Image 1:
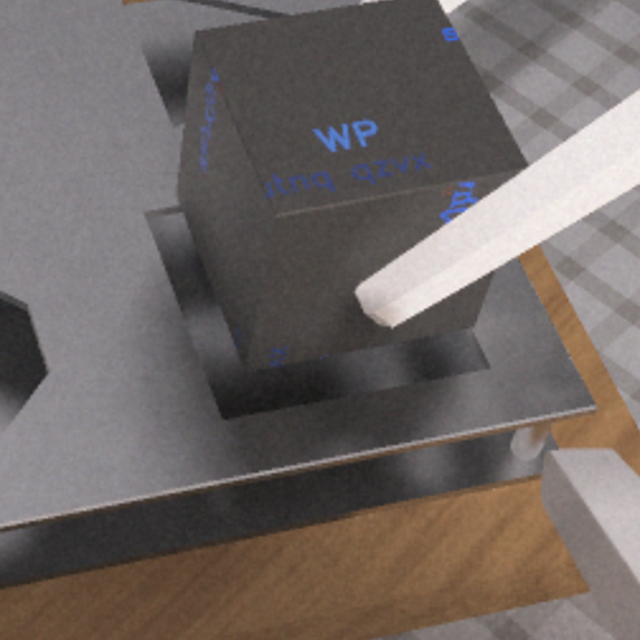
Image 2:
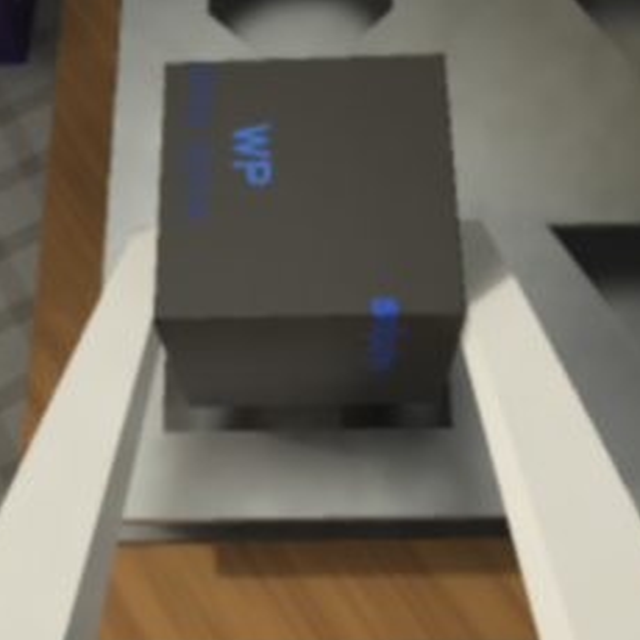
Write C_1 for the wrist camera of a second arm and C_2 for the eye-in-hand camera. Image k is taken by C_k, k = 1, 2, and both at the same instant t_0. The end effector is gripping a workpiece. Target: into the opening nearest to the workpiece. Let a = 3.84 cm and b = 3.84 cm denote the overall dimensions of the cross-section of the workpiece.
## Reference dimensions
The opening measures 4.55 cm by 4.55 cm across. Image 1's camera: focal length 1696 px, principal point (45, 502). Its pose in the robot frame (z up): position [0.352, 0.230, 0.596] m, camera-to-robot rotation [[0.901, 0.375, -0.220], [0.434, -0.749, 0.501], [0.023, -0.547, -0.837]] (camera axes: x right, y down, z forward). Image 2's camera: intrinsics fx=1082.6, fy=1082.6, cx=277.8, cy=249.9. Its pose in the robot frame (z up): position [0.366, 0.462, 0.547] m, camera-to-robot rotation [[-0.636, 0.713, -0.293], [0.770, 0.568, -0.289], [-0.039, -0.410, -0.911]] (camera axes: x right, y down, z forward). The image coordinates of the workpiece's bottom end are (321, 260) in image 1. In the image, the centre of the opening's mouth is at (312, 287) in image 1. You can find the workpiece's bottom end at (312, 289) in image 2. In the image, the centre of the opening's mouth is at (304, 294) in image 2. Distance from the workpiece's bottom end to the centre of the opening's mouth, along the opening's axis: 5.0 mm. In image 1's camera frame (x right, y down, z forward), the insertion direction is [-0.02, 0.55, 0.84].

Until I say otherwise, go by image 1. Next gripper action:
It's lined up and straight, so slide it straight in.
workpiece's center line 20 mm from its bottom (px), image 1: (340, 176)
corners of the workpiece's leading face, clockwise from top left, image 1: (175, 196), (390, 157), (473, 328), (245, 373)
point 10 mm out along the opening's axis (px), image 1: (321, 247)
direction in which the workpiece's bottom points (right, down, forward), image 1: [-0.01, 0.54, 0.84]
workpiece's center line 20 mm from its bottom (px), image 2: (309, 235)
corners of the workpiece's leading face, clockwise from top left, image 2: (196, 187), (425, 180), (441, 403), (189, 408)
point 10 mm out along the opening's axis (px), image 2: (303, 271)
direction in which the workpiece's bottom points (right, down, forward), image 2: [0.05, 0.42, 0.91]
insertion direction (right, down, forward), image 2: [0.04, 0.41, 0.91]
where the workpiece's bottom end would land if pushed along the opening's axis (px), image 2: (312, 301)
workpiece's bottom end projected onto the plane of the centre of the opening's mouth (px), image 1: (316, 280)
